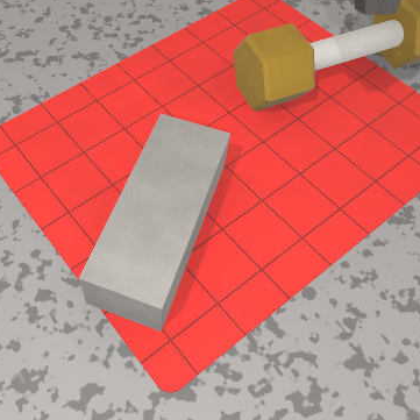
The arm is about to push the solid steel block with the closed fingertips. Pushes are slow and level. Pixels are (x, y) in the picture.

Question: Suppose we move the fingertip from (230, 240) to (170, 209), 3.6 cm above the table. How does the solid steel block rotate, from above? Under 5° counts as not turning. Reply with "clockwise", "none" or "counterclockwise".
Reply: none
